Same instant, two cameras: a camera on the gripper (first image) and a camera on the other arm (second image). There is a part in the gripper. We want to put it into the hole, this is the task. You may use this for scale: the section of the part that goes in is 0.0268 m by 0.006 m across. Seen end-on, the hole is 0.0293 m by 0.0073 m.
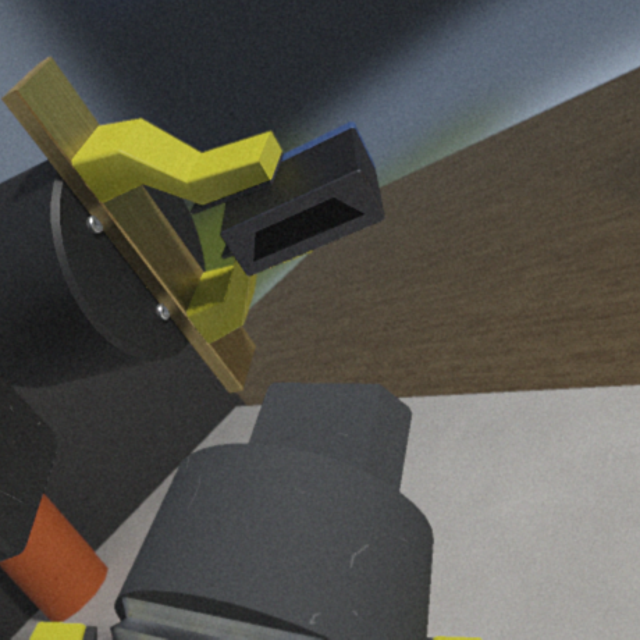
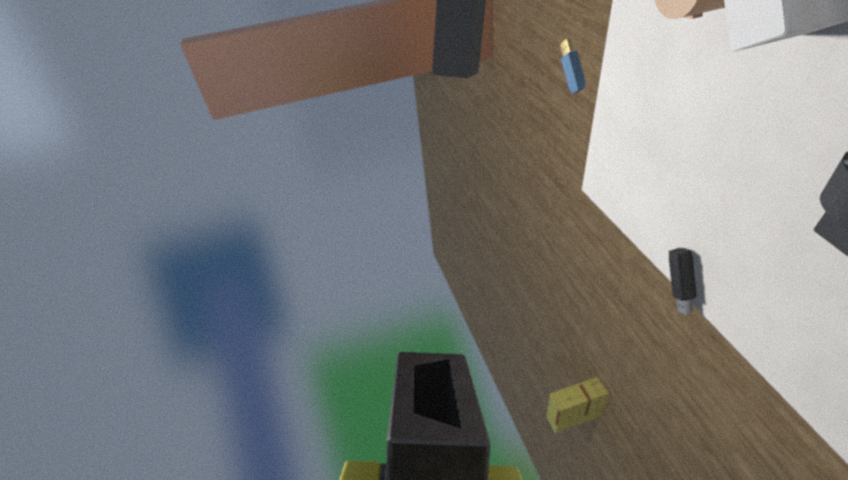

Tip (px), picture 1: x=328, y=394
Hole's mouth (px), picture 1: x=300, y=227
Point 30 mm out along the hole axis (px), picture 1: x=300, y=306
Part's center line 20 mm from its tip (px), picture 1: x=300, y=500
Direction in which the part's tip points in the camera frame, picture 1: [0.32, -0.70, 0.64]
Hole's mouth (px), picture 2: x=434, y=387
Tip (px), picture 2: x=456, y=74
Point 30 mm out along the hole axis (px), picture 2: x=442, y=217
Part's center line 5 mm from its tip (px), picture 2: x=459, y=43
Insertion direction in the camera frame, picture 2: [-0.04, 0.99, 0.10]
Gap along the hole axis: 54.8 mm
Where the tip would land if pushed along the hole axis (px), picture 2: x=441, y=377
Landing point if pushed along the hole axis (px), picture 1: x=320, y=224

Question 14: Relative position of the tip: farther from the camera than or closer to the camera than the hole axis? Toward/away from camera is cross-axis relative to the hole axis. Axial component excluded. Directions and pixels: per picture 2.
Farther

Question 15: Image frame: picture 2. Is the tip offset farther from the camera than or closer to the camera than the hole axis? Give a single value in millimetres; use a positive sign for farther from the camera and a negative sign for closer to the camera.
4.5

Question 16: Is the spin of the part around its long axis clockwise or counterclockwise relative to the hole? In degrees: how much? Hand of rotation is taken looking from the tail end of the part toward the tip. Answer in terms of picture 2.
9.5 deg clockwise

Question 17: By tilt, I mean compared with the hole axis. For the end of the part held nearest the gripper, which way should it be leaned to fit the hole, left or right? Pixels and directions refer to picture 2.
left

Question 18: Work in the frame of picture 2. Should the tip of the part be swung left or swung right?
It should be swung right.

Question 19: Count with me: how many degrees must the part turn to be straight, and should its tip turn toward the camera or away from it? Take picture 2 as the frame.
15.8 degrees, toward the camera.
